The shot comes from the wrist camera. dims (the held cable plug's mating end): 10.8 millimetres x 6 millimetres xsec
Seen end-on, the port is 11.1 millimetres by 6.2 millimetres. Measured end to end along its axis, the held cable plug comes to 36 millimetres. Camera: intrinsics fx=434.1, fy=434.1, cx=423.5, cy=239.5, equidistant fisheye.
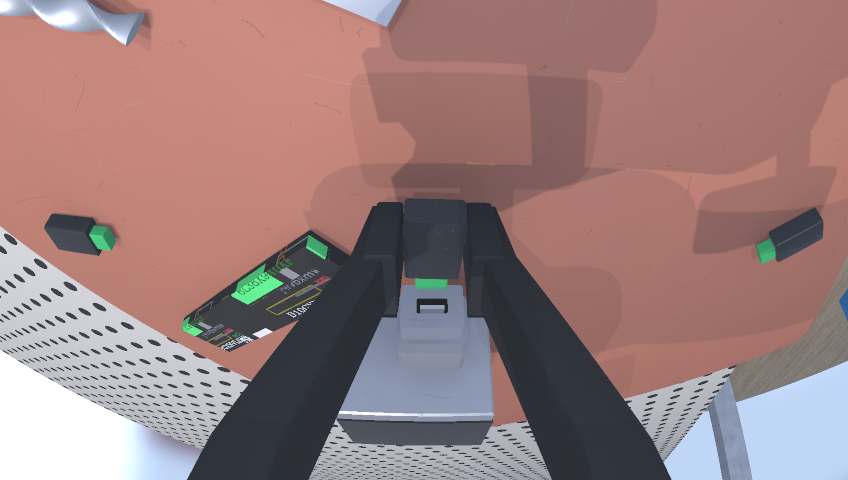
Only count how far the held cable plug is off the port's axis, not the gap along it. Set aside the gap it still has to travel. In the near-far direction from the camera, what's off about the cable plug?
It's too far from the camera.

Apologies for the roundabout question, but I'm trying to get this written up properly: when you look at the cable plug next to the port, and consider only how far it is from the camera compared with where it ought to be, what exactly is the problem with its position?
It's too far from the camera

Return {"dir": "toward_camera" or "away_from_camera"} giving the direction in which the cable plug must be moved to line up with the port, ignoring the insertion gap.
{"dir": "toward_camera"}

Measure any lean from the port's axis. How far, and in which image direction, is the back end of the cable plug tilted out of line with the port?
1.9° to the right

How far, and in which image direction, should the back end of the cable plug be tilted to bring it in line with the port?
1.9° to the left

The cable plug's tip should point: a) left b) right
b
